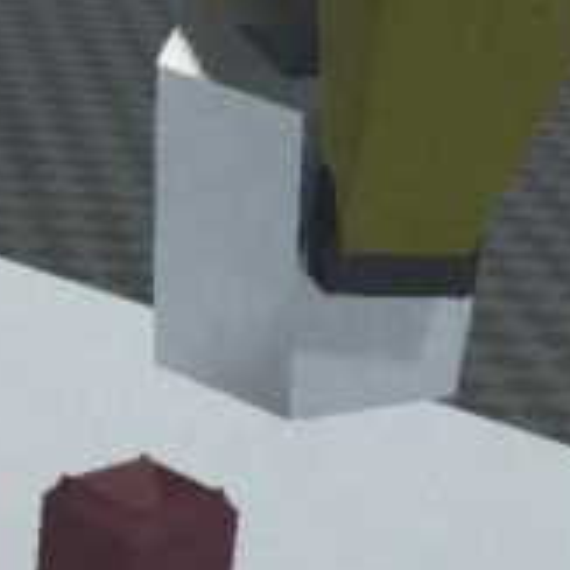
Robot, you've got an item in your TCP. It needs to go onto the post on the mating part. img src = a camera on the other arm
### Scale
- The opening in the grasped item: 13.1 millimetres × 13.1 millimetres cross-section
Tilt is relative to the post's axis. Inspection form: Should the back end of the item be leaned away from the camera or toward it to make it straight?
The back end should be leaned 8° away from the camera.
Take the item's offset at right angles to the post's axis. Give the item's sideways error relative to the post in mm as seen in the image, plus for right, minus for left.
+14 mm
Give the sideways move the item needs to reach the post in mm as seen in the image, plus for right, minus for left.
-14 mm
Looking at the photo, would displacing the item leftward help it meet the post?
Yes
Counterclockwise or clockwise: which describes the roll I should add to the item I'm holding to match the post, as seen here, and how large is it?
Counterclockwise, 25°.
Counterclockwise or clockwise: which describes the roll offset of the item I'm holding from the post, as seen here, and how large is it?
Clockwise, 25°.
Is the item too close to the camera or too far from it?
Too far
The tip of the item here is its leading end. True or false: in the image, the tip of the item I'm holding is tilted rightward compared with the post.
True
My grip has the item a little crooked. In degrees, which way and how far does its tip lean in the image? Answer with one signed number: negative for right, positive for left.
-4°
